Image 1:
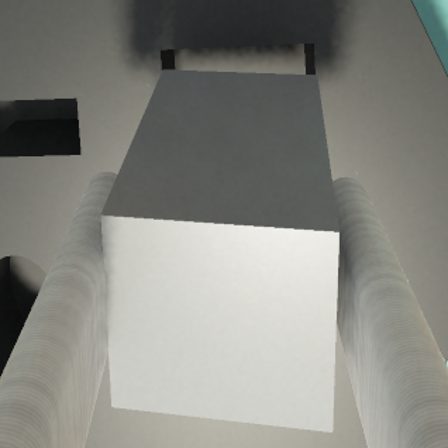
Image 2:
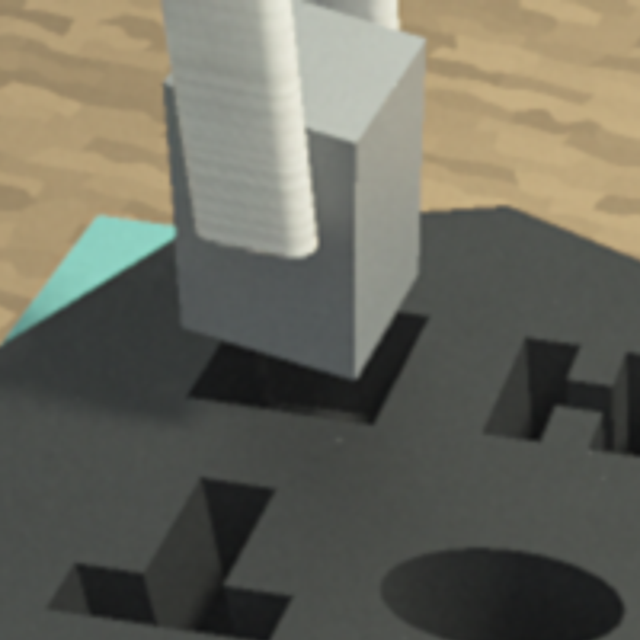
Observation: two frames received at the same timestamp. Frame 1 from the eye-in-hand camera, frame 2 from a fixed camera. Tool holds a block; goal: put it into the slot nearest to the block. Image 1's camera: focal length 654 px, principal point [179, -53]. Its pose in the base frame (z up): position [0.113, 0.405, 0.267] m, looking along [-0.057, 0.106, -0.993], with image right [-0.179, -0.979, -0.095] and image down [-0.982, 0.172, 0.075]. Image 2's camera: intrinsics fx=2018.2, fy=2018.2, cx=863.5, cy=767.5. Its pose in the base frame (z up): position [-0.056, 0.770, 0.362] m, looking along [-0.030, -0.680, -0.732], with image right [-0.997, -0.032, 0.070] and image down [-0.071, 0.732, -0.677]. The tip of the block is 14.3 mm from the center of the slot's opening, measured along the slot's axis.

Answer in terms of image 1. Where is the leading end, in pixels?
[239, 142]

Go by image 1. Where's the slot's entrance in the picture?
[240, 121]

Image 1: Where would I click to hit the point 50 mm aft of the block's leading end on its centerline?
[221, 292]

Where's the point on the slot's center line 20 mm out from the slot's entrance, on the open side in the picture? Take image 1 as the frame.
[240, 150]

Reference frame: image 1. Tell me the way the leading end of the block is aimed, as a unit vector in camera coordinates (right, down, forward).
[0.15, -0.22, 0.96]

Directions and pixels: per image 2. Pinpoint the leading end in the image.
[303, 300]

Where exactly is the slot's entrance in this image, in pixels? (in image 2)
[311, 355]

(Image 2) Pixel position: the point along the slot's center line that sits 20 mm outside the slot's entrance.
[299, 275]

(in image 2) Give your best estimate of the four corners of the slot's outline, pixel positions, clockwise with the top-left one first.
[253, 289], [430, 315], [374, 425], [185, 397]

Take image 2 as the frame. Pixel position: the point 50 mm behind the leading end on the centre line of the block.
[299, 93]

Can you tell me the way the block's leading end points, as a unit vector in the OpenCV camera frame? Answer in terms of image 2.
[-0.20, 0.60, 0.77]

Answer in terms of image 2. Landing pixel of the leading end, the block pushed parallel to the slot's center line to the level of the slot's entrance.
[312, 356]

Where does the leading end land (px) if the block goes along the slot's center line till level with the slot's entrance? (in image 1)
[239, 122]

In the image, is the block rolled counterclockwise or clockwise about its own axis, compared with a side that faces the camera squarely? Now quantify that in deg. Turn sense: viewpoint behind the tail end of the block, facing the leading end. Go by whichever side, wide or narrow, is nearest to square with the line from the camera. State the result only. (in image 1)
counterclockwise, 6 degrees

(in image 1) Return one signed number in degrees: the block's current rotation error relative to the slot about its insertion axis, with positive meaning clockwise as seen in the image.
3

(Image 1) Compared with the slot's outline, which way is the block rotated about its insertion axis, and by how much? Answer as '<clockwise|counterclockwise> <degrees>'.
clockwise 3

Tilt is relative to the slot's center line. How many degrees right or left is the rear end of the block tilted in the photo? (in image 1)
3° left.

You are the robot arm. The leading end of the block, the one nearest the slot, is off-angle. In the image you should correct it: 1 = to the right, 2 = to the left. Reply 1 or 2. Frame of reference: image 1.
2

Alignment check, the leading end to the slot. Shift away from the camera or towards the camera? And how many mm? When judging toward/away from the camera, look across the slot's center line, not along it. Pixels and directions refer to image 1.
towards, 0.2 mm

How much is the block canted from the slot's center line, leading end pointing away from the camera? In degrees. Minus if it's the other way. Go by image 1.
-8

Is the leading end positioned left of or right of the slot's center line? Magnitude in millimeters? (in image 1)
left, 0.3 mm
